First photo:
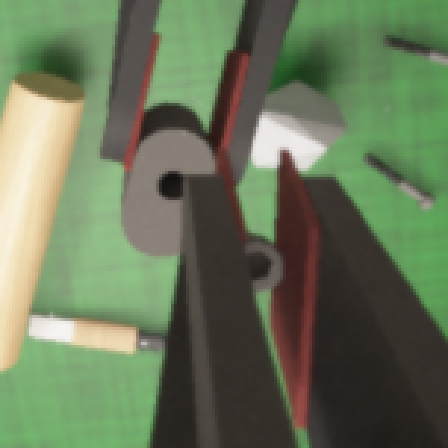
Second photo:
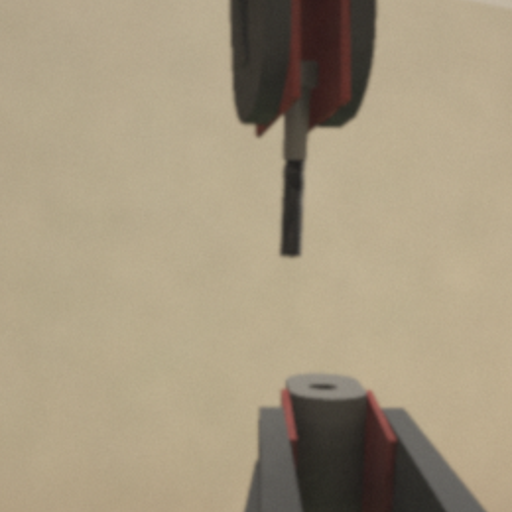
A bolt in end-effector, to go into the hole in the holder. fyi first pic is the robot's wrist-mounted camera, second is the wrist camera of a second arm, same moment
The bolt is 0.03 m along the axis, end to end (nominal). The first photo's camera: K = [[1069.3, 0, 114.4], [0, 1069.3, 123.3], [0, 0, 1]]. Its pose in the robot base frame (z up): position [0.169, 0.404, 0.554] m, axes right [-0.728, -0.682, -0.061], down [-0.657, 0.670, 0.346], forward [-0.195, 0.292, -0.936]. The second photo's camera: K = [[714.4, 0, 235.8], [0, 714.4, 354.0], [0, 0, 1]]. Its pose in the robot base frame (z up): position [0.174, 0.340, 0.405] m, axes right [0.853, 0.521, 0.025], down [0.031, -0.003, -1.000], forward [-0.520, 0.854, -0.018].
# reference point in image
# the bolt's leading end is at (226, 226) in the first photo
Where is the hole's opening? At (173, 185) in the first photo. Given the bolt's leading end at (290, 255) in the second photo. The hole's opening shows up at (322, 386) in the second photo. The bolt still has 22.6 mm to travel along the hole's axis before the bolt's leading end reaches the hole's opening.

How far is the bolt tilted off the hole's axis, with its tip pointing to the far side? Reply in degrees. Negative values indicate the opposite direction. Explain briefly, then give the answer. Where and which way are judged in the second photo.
Tip at (290, 255)
20 mm back along its center line: (295, 129)
If it were straight, that would be at (293, 130)
The difference has a component of 3.1 px to the near side
At about 0.94 px/mm, that's 3.1 / 0.94 = 3.3 mm
Its tail end leans asin(3.3 / 20) = 9° that way, so its tip points to the far side
Final answer: 9

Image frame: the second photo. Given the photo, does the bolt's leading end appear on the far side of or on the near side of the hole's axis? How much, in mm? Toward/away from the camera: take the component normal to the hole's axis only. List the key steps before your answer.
The second photo: tip at (290, 255), hole at (322, 386)
The first photo: tip at (226, 226), hole at (173, 185)
Let g be the gap along the axis, d the offset away from the second photo's camera, and s the offset to the right in the second photo
s ≈ -6.0 mm
In the second photo it looks 21.6 mm out along the axis: 0.98 g + 0.2 d + 0.01 s = 21.6
In the first photo it looks 6.6 mm out along the axis: 0.27 g + 0.86 d - 0.42 s = 6.6
Solving: g = 22.6 mm, d = -2.3 mm
Final answer: Near side, 2.3 mm

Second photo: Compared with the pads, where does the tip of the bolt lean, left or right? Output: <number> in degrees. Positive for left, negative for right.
-1

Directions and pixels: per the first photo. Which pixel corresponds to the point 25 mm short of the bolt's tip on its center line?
(250, 258)

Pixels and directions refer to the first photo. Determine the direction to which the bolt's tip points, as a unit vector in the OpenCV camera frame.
[-0.01, -0.05, 1.00]

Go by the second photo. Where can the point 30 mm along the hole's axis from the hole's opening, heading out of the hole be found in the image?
(328, 210)

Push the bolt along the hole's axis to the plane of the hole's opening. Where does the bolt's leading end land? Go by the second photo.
(287, 388)

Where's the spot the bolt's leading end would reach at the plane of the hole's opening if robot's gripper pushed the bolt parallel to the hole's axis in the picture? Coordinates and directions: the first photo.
(213, 183)
